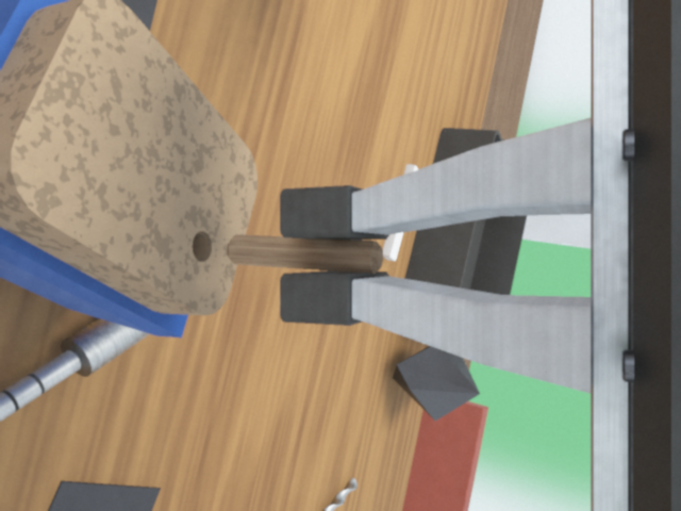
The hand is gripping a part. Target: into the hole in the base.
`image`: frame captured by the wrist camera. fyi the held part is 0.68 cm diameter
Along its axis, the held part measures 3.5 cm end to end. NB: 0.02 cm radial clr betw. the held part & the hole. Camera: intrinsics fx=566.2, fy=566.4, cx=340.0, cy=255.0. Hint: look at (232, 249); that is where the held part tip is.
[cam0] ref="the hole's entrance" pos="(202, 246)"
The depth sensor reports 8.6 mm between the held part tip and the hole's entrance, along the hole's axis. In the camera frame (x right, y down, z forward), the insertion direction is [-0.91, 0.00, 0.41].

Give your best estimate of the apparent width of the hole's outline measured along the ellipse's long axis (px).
31
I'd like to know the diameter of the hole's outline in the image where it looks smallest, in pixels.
19
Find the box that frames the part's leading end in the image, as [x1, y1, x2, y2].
[226, 239, 237, 259]
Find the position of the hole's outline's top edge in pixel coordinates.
(202, 230)
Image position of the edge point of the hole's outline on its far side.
(211, 246)
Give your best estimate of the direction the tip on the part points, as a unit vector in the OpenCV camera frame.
[-0.94, -0.05, 0.34]
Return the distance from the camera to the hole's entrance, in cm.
13.6 cm
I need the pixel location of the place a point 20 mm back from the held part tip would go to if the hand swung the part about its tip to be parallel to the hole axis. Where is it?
(310, 248)
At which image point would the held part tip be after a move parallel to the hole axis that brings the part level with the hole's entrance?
(201, 249)
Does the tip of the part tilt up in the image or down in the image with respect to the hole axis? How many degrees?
3° up
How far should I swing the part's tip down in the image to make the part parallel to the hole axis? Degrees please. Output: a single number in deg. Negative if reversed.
3
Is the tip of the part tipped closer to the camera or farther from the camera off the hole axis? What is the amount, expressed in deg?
4° closer
